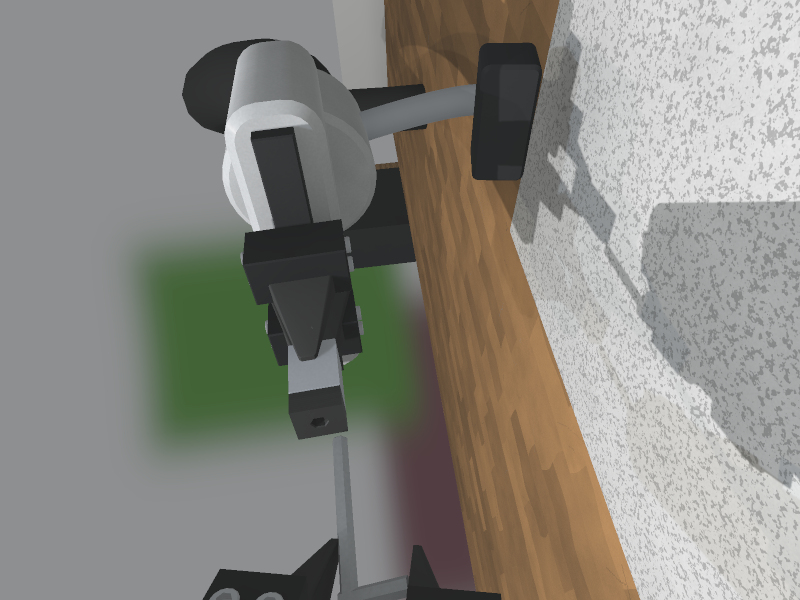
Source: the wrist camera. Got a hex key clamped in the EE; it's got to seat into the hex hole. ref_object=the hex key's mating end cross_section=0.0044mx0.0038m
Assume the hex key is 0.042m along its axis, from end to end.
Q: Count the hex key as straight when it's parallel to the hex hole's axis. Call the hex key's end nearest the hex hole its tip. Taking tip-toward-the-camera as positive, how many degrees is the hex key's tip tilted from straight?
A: 2 degrees
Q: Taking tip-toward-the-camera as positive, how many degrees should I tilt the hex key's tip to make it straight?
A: -2 degrees
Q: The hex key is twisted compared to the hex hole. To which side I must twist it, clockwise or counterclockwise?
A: Clockwise
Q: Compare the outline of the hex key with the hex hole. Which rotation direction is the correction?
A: Clockwise
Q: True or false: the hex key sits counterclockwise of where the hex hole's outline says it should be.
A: True.
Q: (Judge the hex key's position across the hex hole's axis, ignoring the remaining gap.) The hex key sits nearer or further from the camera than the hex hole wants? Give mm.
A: Further, 6.8 mm.
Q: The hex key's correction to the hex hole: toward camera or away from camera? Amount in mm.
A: Toward camera, 6.8 mm.
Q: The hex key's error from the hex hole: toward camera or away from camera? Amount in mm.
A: Away from camera, 6.8 mm.
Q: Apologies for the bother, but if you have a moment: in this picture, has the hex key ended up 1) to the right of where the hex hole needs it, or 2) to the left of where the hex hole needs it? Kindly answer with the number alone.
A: 1
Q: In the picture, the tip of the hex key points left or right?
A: right
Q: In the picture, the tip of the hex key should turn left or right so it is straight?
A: left
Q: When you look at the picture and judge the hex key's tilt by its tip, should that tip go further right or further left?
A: The tip should go further left.
